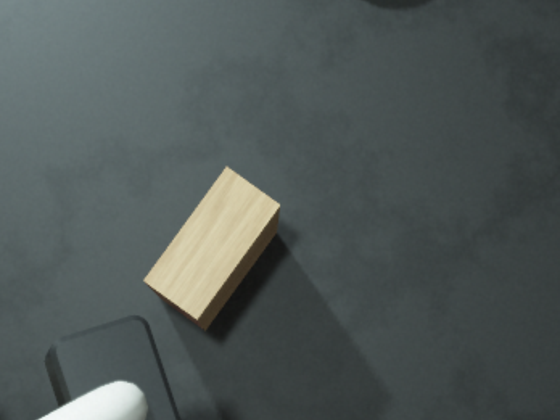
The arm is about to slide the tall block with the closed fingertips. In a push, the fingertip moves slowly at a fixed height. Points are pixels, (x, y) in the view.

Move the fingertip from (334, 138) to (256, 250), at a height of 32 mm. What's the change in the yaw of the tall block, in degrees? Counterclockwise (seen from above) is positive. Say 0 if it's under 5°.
-21
